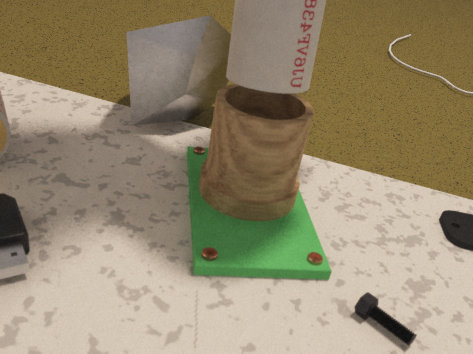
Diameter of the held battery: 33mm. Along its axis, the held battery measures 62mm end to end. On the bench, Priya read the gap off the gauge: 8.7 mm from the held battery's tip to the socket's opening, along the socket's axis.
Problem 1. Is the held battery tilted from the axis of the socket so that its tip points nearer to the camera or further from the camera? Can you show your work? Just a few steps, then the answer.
Tip at [267, 82]
20 mm back along its center line: [275, 30]
If it were straight, that would be at [277, 31]
The difference has a component of 1.5 px further from the camera
At about 0.67 px/mm, that's 1.5 / 0.67 = 2.2 mm
Its top leans asin(2.2 / 20) = 6° that way, so its tip points nearer to the camera
So: nearer
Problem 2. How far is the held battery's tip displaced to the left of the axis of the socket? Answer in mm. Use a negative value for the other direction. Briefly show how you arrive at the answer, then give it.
Tip at [267, 82], socket at [265, 101]
Gap along the axis ≈ 8.7 mm
Pushed straight in, it lands at [263, 102]
Its miss has a component of 1.7 px to the left
Scale that way ≈ 2.47 px/mm
Offset = 1.7 / 2.47 = 0.7 mm
So: +0.7
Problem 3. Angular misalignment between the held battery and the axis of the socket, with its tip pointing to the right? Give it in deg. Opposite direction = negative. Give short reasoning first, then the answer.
Tip at [267, 82]
20 mm back along its center line: [275, 30]
If it were straight, that would be at [277, 31]
The difference has a component of 2.2 px to the left
At about 2.67 px/mm, that's 2.2 / 2.67 = 0.8 mm
Its top leans asin(0.8 / 20) = 2° that way, so its tip points to the right
So: +2
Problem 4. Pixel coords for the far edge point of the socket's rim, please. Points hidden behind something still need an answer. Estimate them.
[268, 87]
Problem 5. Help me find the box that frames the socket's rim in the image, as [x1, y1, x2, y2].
[224, 85, 305, 119]
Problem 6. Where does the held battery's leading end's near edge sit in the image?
[265, 92]
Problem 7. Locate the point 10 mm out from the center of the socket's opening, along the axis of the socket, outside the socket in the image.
[270, 78]
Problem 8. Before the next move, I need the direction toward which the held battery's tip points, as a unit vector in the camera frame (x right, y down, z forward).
[-0.13, 0.90, 0.41]
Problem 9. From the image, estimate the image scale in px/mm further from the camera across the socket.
0.9
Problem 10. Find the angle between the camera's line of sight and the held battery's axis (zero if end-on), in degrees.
77
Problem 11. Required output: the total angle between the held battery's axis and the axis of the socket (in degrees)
7
